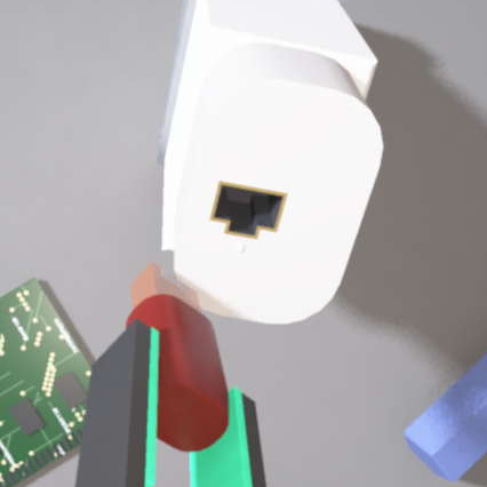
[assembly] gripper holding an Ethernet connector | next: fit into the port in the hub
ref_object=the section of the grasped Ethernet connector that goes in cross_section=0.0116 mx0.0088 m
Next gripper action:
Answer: Swing the Ethernet connector's rear end 5° to the left, pivoting on its leading end. Turn it 29° anticlockwise, as seen from its rear end. Move the Ethernet connector 0.0173 m to the right and 0.0155 m nearer to the camera. Then push it straight in.
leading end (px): (163, 287)
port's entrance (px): (248, 206)
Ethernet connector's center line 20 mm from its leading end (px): (172, 344)
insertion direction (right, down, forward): [-0.01, -0.54, 0.84]
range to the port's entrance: 17.3 cm
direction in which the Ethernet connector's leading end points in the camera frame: [-0.10, -0.55, 0.83]
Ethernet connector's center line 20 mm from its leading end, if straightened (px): (162, 342)
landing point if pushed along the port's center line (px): (163, 283)
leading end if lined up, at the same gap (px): (248, 210)
